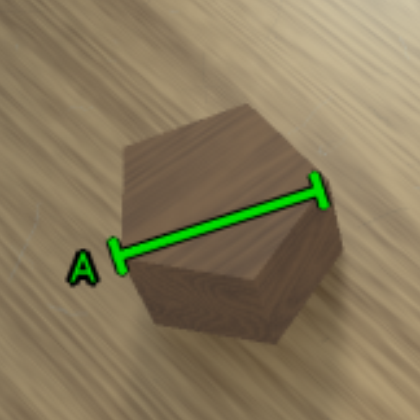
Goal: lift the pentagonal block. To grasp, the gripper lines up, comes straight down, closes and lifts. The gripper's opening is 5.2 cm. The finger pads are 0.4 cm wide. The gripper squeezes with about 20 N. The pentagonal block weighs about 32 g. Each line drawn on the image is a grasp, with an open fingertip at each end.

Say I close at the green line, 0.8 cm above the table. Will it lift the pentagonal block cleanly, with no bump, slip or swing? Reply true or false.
true
